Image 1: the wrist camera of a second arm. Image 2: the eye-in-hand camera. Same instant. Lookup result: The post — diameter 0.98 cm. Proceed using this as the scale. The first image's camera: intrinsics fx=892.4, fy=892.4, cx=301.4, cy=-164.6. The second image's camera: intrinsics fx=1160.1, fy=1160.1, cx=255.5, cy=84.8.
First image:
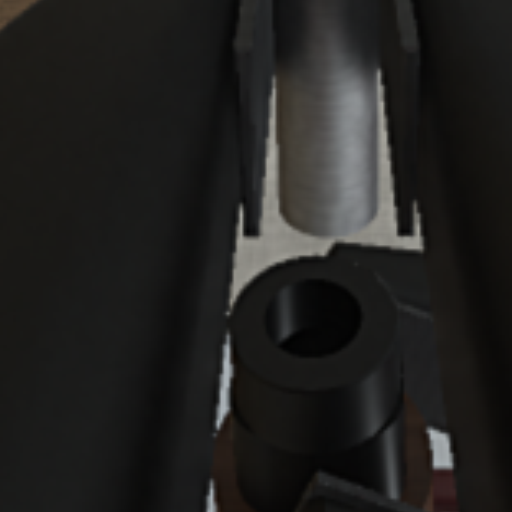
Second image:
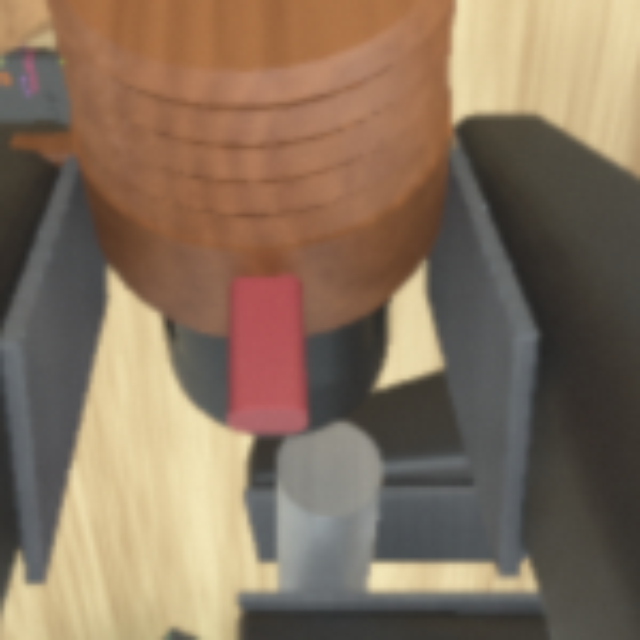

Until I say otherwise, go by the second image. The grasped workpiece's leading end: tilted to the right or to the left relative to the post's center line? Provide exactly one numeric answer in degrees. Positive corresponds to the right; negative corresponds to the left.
2

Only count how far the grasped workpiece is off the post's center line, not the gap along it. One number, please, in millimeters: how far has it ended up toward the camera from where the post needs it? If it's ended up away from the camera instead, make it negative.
-1.8 mm

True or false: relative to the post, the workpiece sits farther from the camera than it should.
True

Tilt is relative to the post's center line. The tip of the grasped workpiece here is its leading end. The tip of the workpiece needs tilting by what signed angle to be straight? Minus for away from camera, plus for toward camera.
+2°
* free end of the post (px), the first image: (328, 203)
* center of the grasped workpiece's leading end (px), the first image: (313, 316)
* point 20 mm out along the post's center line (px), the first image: (330, 369)
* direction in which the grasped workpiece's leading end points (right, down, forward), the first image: [-0.05, -0.96, -0.29]
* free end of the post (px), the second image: (329, 466)
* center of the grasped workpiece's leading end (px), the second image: (278, 338)
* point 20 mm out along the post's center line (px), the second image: (335, 342)
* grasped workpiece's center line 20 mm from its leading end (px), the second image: (266, 184)
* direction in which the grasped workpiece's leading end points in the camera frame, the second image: [0.05, 0.71, 0.70]
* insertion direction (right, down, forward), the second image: [0.02, 0.73, 0.68]
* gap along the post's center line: 17.8 mm
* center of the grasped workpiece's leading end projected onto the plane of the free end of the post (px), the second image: (278, 447)
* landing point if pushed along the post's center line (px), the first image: (310, 173)

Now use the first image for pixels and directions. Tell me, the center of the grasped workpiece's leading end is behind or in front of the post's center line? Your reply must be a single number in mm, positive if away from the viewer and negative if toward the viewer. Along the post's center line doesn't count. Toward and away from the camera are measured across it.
4.8
